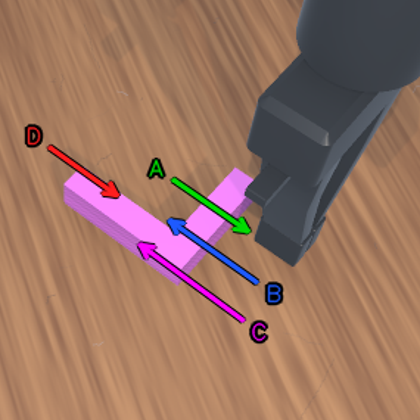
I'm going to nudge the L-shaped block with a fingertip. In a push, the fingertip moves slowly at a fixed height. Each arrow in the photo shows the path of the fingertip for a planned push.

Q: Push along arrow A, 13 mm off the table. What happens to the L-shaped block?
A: It slides, and turns clockwise by about 25° (seen from above).
